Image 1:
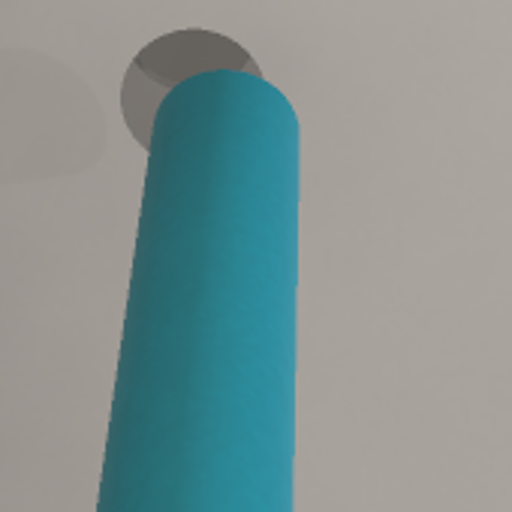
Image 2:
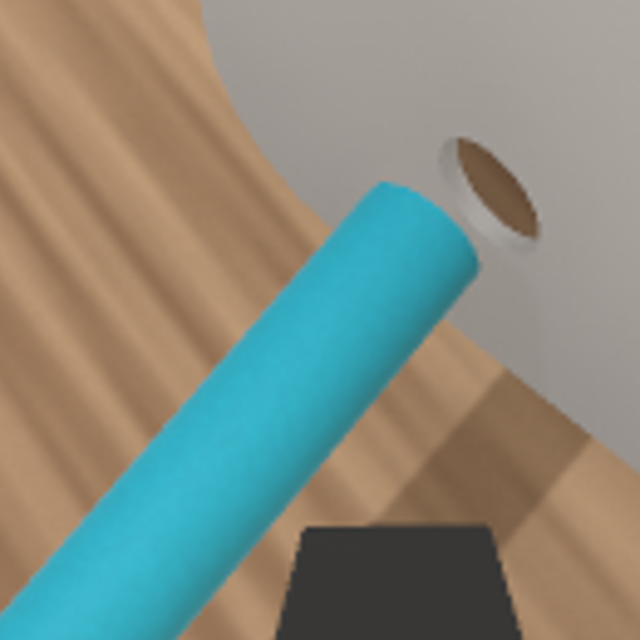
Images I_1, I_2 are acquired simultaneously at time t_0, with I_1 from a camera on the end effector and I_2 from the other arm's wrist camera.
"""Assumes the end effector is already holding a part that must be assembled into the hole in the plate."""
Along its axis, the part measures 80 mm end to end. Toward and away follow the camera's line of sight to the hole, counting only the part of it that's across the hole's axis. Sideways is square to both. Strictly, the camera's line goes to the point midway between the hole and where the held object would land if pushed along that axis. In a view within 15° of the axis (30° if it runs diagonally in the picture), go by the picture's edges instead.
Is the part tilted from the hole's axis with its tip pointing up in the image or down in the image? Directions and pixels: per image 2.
Up
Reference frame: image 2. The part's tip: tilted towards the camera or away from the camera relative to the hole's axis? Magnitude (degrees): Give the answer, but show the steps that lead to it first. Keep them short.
If it were straight, the part would be seen about 65° from end-on
It's seen about 65° from end-on
Its rear end leans 65 - 65 = 0°
Answer: 0°
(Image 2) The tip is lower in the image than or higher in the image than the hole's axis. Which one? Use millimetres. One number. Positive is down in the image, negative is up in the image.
-0.9
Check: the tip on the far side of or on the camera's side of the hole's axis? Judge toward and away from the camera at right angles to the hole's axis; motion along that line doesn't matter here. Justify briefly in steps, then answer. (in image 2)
Image 2: tip at (422, 233), hole at (488, 196)
Image 1: tip at (226, 134), hole at (193, 98)
Let g be the gap along the axis, d the offset away from image 2's camera, and s the offset downward in image 2
s ≈ -0.9 mm
In image 2 it looks 5.2 mm out along the axis: 0.89 g + 0.45 d = 5.2
In image 1 it looks 2.1 mm across the axis (right is positive): -0.89 d - 0.46 s = 2.1
Solving: g = 6.8 mm, d = -1.9 mm
Answer: Camera's side
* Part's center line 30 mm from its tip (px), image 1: (201, 430)
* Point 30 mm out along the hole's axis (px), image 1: (199, 289)
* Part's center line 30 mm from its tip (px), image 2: (152, 552)
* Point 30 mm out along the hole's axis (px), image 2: (174, 448)
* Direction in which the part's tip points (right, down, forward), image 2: [0.60, -0.67, 0.45]
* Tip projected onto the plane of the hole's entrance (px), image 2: (490, 179)
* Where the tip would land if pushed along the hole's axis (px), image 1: (223, 98)
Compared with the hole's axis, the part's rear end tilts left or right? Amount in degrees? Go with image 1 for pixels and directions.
Left, 4°
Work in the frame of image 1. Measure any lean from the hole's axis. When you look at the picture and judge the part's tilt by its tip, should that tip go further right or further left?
The tip should go further left.
